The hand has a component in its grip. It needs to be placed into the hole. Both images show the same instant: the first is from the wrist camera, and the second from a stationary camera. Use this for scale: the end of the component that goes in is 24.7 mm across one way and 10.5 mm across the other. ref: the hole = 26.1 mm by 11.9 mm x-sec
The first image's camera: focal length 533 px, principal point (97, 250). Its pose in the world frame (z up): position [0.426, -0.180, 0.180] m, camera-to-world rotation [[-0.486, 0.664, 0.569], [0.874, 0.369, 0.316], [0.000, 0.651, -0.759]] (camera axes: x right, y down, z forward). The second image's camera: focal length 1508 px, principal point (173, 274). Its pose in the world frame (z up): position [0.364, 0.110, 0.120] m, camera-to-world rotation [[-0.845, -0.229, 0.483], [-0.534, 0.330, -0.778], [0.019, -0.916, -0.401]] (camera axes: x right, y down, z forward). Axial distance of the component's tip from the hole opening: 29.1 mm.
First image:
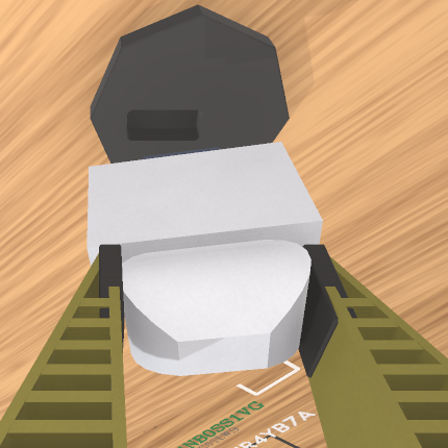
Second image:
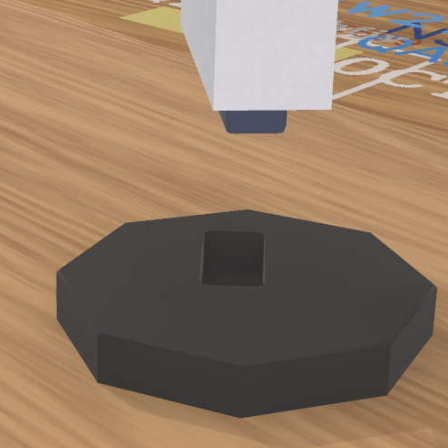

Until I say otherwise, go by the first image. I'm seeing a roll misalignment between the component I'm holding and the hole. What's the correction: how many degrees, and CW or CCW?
8.5° CW
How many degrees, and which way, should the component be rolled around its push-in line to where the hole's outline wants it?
8.5° clockwise.
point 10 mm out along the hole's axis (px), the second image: (234, 207)
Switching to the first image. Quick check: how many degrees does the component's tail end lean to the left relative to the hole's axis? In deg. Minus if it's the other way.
0.0
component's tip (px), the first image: (181, 166)
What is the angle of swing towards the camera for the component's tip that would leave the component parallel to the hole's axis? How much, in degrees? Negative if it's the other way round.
0.0
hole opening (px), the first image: (164, 125)
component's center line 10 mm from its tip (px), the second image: (249, 58)
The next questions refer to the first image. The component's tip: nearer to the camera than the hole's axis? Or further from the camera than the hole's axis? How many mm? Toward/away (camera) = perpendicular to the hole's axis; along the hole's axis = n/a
1 mm nearer
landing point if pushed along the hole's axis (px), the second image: (241, 262)
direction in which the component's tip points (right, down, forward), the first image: [0.00, -0.65, 0.76]
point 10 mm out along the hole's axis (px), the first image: (166, 139)
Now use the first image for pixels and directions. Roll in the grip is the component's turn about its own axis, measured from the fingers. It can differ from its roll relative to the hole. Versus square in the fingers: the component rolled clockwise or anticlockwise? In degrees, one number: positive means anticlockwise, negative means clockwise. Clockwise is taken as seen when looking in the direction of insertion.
8.5
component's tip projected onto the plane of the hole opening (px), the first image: (171, 121)
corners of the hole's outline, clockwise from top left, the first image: (127, 109), (203, 109), (199, 140), (126, 140)
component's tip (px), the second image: (247, 112)
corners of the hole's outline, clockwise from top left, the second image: (204, 230), (264, 232), (264, 287), (198, 284)
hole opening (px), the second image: (233, 257)
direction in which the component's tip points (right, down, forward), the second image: [-0.02, 0.92, 0.40]
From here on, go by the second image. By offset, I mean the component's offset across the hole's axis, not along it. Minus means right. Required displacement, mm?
2 mm
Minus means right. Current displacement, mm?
-2 mm
